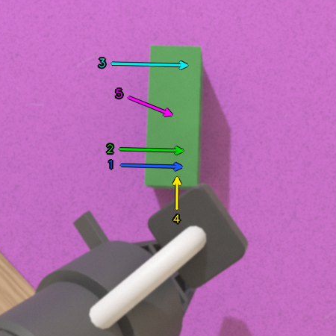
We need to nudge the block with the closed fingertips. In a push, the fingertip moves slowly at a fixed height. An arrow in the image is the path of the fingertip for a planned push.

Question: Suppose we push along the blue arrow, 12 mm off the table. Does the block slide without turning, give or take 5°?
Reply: No
